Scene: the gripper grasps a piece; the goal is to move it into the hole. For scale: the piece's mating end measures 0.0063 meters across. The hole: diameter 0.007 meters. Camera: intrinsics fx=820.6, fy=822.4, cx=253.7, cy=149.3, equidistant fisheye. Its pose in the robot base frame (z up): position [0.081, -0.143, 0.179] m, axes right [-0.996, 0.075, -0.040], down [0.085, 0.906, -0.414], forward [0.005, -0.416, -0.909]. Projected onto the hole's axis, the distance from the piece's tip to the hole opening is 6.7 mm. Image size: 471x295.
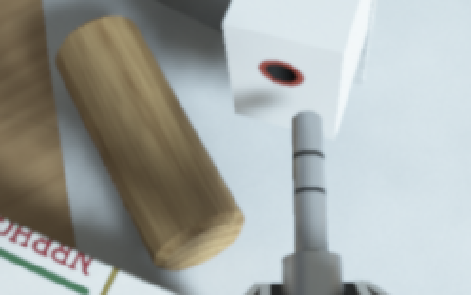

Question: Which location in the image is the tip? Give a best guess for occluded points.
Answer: [306, 115]
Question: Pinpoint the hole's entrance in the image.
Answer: [281, 73]
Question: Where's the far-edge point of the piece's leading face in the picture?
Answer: [305, 120]
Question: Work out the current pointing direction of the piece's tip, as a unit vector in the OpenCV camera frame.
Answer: [-0.01, -0.91, 0.41]
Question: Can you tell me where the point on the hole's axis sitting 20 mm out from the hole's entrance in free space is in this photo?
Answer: [252, 159]
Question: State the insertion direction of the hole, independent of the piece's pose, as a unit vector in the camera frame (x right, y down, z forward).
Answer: [0.30, -0.87, 0.38]
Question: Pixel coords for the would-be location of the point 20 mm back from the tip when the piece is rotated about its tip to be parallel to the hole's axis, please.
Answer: [278, 205]
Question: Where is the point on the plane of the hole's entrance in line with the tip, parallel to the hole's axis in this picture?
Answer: [315, 87]
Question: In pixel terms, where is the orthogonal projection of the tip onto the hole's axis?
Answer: [271, 101]
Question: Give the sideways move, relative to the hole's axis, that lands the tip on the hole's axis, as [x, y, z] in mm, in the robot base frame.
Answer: [6.8, -2.7, 2.4]
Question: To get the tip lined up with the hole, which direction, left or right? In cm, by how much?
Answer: 0.8 cm left
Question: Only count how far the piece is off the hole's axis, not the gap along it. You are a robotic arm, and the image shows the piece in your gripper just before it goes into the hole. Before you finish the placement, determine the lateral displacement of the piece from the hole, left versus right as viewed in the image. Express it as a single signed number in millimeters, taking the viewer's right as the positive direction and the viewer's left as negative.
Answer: +8 mm
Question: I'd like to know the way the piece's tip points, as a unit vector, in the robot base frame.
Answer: [-0.07, -1.00, 0.01]
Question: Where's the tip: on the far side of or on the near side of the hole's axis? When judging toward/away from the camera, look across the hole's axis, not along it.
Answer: Far side
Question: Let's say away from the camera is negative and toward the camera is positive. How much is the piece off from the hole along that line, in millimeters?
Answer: -1 mm
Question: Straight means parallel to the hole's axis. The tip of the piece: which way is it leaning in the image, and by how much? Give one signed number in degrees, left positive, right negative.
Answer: 18°
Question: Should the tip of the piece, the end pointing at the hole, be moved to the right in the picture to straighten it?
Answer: Yes
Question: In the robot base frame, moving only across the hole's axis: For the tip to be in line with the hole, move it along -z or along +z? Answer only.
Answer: +z
